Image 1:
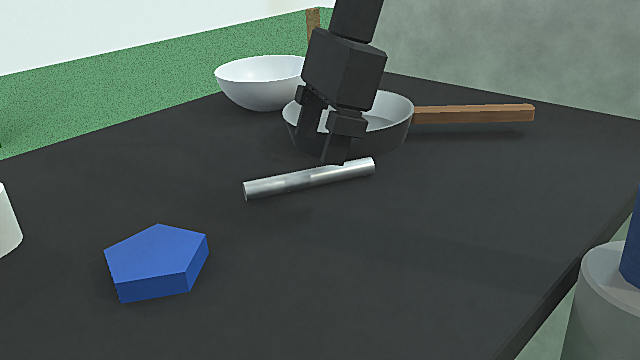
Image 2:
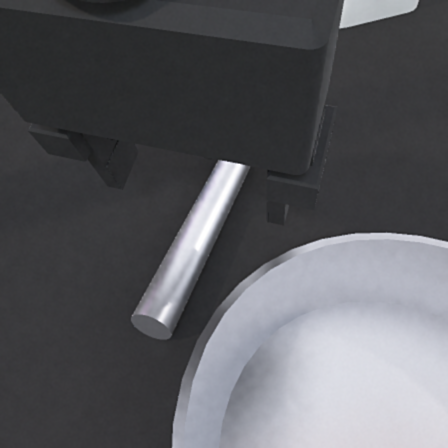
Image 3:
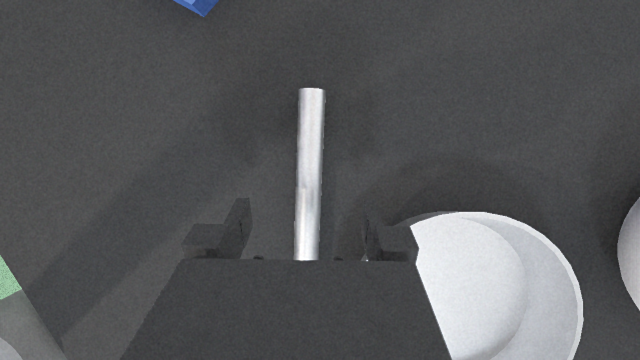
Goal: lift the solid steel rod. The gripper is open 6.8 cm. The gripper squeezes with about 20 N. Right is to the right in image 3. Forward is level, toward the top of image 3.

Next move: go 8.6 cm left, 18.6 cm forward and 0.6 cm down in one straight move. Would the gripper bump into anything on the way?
No.
